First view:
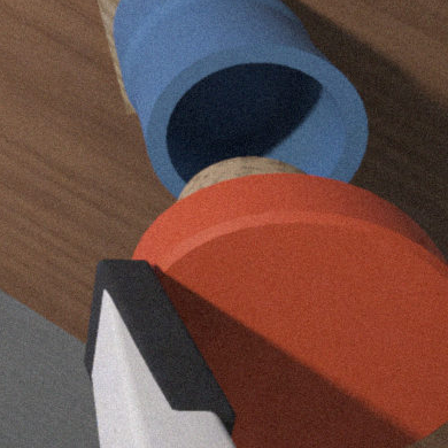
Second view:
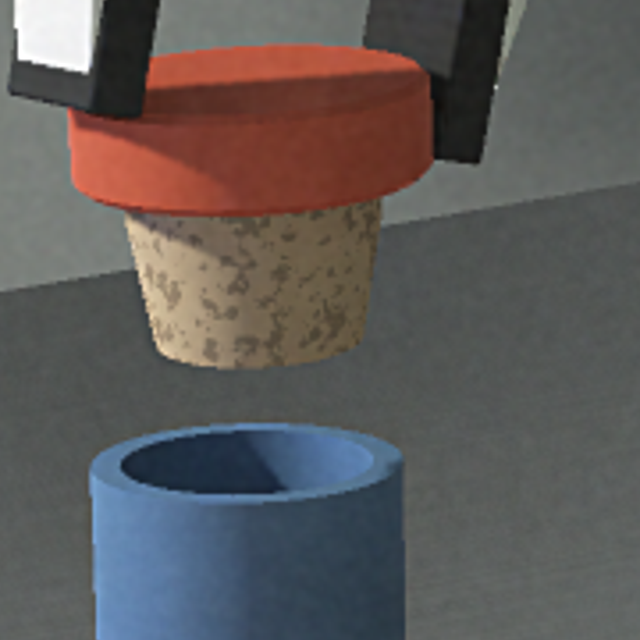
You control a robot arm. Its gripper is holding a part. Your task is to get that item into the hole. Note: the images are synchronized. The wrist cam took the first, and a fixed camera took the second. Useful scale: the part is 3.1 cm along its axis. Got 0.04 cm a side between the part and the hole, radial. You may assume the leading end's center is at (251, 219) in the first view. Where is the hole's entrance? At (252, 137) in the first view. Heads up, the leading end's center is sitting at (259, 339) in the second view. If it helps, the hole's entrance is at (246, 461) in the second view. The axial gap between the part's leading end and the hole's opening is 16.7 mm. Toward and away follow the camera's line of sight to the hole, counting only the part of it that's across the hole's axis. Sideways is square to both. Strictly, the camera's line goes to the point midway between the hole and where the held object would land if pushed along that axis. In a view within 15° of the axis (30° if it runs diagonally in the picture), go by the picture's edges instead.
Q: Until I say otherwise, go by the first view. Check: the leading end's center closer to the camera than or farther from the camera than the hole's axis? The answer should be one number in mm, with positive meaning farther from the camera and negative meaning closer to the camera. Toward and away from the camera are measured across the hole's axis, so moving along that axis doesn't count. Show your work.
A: The first view: leading end at (251, 219), hole at (252, 137)
The second view: leading end at (259, 339), hole at (246, 461)
Let g be the gap along the axis, d the offset away from the first view's camera, and s the offset to the right in the first view
s ≈ -6.2 mm
In the first view it looks 12.2 mm out along the axis: 0.48 g + 0.88 d + 0.04 s = 12.2
In the second view it looks 14.1 mm out along the axis: 0.97 g - 0.11 d + 0.23 s = 14.1
Solving: g = 16.6 mm, d = 5.1 mm
Final answer: 5.1
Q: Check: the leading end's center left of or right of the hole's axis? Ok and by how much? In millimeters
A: 6.2 mm left
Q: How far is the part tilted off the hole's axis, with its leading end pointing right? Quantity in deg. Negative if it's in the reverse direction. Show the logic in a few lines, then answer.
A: Leading end at (251, 219)
30 mm back along its center line: (295, 345)
If it were straight, that would be at (306, 343)
The difference has a component of 11.1 px left
At about 8.18 px/mm, that's 11.1 / 8.18 = 1.4 mm
Its back end leans asin(1.4 / 30) = 3° that way, so its leading end points right
Final answer: 3
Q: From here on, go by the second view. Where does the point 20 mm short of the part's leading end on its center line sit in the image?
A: (252, 171)
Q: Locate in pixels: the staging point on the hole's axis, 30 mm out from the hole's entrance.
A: (240, 214)
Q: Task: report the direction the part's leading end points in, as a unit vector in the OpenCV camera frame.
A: [0.07, 0.95, 0.30]
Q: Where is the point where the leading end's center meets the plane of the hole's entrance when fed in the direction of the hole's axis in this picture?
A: (263, 478)
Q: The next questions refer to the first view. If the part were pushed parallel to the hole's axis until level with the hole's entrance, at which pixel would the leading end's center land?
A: (229, 171)
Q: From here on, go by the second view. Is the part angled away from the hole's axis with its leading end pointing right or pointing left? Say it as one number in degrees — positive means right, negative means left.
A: 1
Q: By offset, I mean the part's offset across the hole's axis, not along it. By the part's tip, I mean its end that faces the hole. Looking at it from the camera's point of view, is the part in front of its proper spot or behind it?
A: front
